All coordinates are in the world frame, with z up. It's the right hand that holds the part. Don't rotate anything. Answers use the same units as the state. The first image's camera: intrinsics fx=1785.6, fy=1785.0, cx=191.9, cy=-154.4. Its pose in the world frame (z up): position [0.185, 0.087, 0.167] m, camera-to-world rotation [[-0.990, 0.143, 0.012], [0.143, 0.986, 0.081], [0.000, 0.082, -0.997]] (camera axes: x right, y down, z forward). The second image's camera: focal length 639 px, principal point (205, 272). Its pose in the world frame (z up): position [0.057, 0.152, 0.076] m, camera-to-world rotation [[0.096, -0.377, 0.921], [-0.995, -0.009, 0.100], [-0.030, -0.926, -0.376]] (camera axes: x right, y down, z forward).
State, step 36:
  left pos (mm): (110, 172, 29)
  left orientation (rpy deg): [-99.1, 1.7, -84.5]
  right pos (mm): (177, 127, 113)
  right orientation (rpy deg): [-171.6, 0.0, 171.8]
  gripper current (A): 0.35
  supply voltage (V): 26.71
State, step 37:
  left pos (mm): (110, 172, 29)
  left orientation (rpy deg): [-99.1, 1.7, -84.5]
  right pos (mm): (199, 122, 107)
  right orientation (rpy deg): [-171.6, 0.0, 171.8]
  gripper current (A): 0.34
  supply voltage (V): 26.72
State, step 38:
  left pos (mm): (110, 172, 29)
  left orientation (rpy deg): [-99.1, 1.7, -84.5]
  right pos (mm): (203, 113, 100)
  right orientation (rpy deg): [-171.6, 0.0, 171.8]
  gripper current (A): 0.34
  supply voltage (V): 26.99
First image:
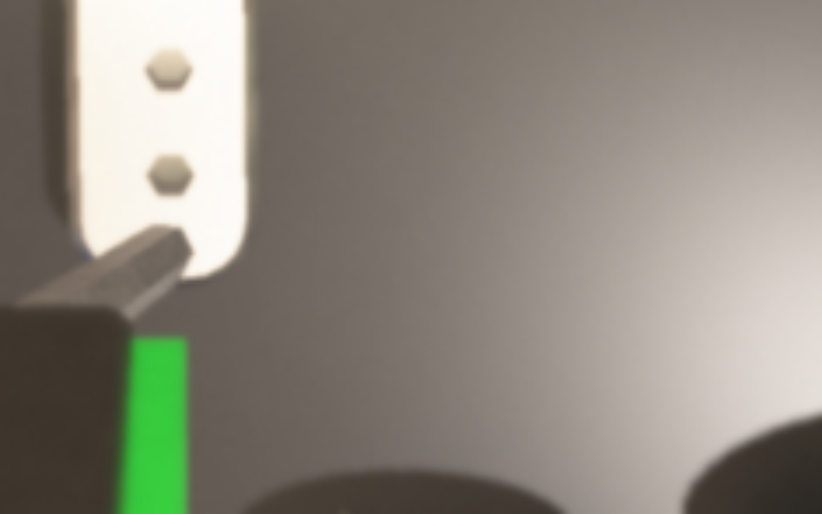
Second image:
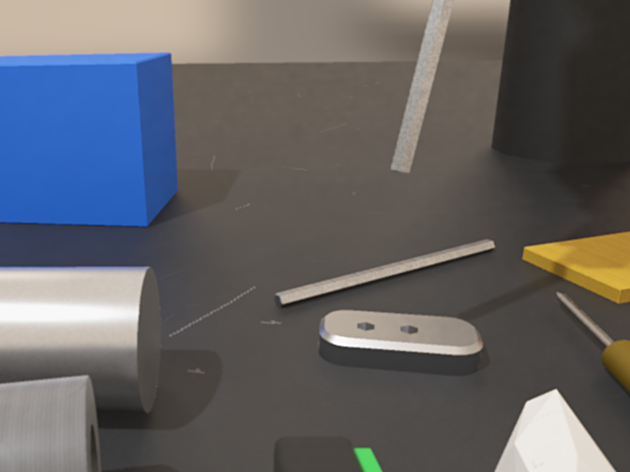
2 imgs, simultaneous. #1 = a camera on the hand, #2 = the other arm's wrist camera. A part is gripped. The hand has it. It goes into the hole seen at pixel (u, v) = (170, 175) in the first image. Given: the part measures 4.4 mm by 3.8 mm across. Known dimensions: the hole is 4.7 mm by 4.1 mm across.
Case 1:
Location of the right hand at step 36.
(177, 127, 113)

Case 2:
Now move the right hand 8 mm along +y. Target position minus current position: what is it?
(0, 8, 0)
